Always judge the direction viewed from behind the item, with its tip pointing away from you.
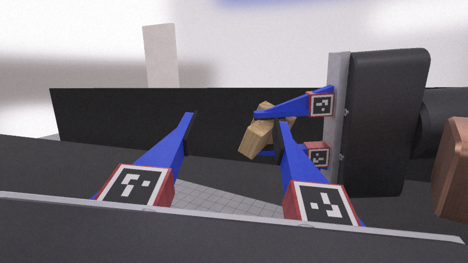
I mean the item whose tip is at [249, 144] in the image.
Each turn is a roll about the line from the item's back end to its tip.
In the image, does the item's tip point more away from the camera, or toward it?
Toward
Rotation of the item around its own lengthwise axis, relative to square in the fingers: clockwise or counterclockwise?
Counterclockwise
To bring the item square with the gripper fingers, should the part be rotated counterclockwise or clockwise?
Clockwise
